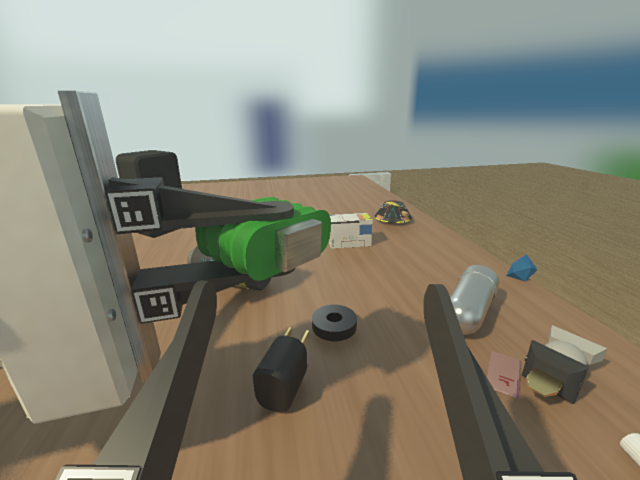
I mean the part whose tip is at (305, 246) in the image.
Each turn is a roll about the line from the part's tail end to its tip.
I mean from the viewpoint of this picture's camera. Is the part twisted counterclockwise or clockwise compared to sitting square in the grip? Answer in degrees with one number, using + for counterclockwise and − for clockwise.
-3
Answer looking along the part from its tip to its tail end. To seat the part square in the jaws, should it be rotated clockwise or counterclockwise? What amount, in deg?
counterclockwise, 3°
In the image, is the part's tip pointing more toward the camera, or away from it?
toward
